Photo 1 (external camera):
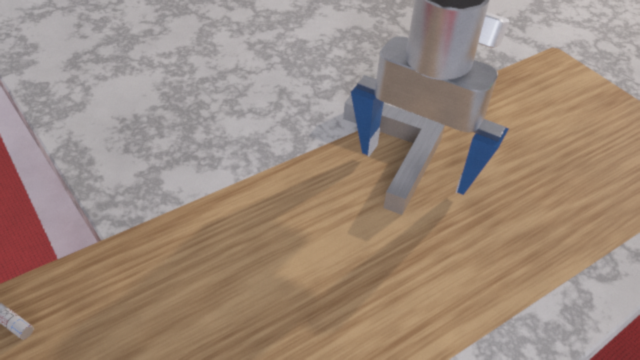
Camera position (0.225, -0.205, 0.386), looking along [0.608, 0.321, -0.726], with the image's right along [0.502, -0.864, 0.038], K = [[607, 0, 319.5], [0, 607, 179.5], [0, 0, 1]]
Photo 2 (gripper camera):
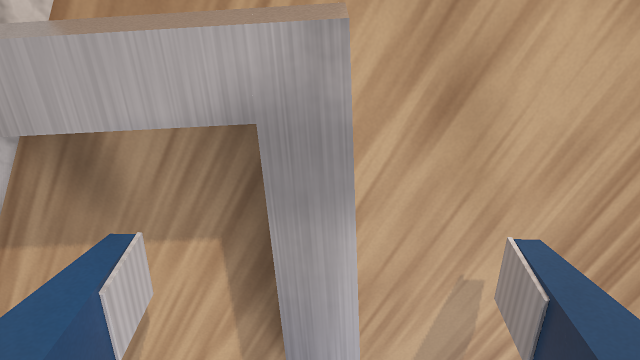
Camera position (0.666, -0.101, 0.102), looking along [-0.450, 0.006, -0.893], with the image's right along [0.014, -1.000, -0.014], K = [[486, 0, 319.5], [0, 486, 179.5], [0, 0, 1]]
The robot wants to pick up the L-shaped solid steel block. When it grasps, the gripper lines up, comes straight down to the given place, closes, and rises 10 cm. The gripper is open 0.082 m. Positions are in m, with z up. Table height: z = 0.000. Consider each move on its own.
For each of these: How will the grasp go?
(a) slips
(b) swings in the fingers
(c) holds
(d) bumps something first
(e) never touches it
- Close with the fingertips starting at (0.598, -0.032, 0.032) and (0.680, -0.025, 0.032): e
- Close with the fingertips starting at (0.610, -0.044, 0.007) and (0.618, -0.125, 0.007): c
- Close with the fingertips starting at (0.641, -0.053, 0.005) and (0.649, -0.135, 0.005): d
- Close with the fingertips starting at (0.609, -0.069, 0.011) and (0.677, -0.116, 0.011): c
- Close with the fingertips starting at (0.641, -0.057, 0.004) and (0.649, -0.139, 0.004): d
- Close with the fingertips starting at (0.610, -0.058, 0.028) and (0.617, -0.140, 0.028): e
